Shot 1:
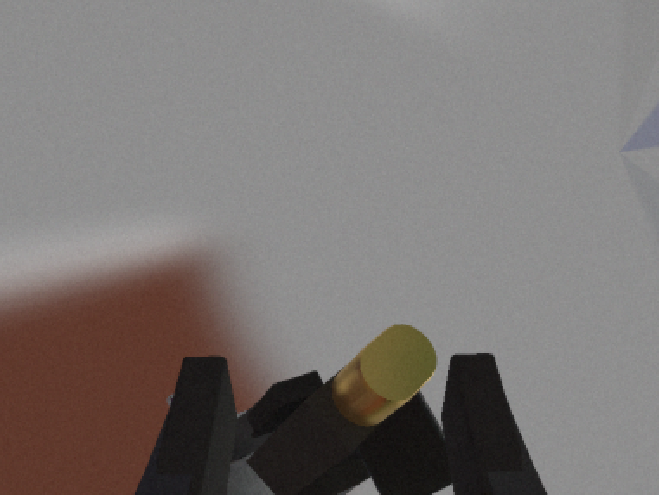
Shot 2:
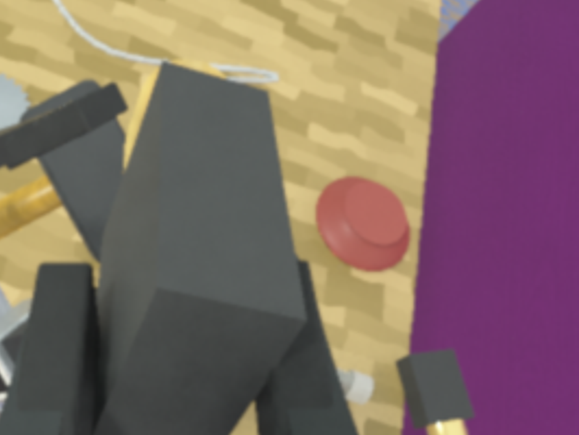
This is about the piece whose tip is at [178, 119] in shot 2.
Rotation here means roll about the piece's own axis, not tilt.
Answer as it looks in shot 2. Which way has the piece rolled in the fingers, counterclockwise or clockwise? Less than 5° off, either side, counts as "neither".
Clockwise
